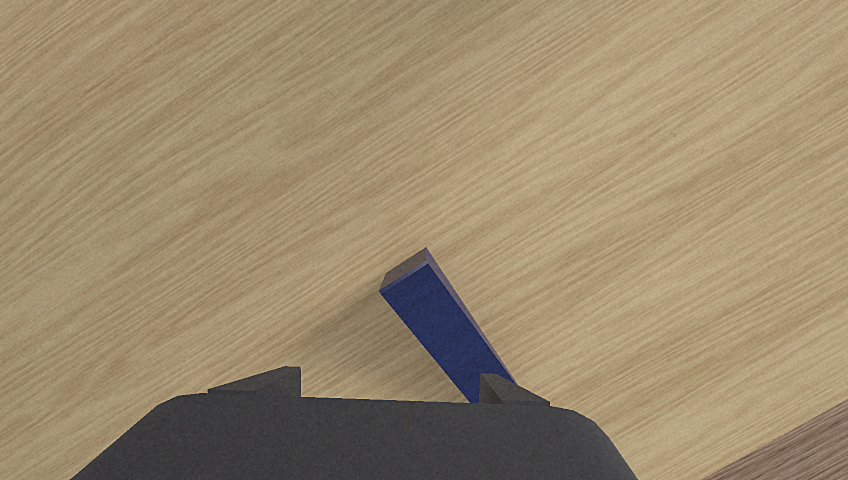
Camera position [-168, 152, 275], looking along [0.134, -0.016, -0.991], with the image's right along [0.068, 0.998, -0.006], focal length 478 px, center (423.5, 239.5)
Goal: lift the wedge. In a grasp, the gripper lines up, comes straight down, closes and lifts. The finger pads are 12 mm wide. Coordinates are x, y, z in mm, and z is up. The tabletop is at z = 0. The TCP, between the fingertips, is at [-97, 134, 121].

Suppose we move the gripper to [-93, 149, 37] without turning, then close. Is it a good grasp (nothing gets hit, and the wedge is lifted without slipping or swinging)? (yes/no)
no
